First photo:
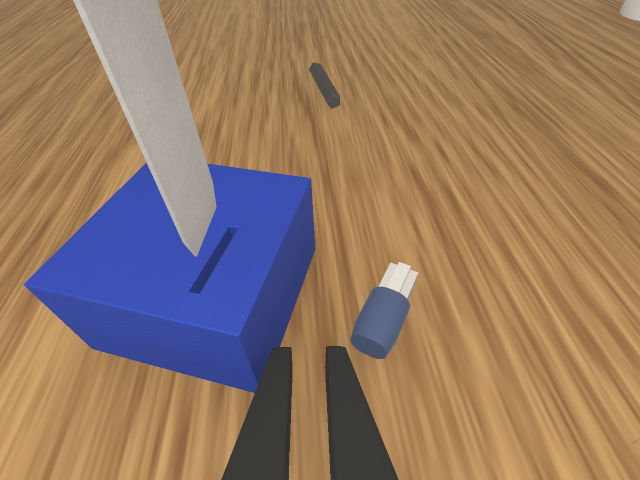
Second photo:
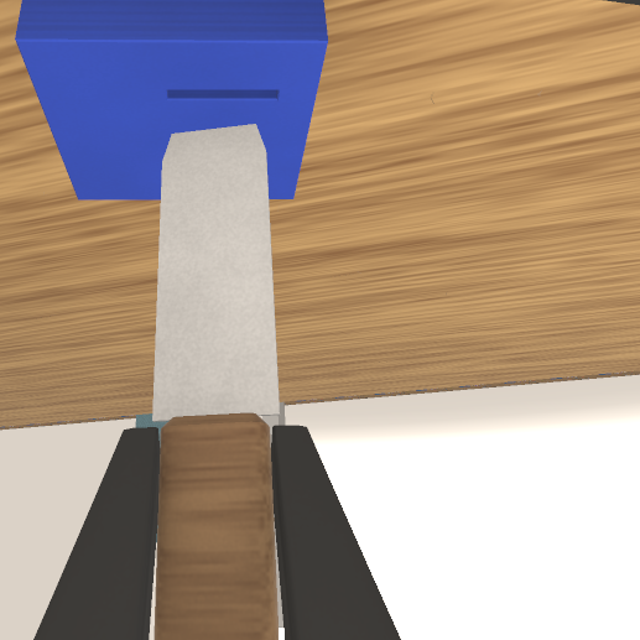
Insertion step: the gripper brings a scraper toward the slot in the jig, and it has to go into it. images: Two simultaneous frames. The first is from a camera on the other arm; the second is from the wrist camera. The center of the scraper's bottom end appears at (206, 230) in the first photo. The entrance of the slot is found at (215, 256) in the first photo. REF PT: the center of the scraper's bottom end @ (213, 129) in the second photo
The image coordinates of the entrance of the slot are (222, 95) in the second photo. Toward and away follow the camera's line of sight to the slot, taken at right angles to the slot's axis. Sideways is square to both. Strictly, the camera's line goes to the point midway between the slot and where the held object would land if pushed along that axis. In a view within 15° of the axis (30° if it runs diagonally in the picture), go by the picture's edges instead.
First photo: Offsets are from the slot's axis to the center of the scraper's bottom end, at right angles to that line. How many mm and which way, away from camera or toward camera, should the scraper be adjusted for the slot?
2.6 mm toward the camera.
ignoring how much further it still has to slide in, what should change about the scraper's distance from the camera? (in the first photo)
make it closer
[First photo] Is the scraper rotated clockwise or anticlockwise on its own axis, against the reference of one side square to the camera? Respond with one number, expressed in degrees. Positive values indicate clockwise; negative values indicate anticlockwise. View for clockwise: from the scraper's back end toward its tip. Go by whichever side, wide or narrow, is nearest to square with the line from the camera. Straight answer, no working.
+29
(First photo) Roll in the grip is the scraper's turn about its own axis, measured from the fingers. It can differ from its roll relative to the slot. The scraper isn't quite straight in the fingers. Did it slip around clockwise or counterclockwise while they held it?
It slipped around counterclockwise, 11 degrees.
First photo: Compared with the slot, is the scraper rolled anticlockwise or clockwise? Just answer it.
anticlockwise
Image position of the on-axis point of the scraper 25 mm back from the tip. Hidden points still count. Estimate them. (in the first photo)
(180, 157)
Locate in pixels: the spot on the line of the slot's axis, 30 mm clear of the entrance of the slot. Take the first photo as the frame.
(185, 177)
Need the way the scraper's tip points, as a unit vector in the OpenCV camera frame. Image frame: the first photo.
[0.03, 0.68, 0.73]
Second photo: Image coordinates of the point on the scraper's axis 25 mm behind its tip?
(214, 221)
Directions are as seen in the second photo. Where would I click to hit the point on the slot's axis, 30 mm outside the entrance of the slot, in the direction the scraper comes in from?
(223, 202)
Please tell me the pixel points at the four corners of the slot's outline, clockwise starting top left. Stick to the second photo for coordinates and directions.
(166, 90), (278, 90), (277, 99), (167, 99)
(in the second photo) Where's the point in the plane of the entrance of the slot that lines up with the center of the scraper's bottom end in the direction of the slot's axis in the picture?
(213, 99)
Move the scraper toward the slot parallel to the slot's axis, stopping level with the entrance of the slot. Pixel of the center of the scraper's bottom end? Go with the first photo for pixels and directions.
(214, 250)
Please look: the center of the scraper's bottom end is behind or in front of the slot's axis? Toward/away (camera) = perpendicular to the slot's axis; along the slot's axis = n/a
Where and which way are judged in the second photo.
behind
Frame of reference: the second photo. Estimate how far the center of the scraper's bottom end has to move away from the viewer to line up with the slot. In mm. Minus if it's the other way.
-1.4
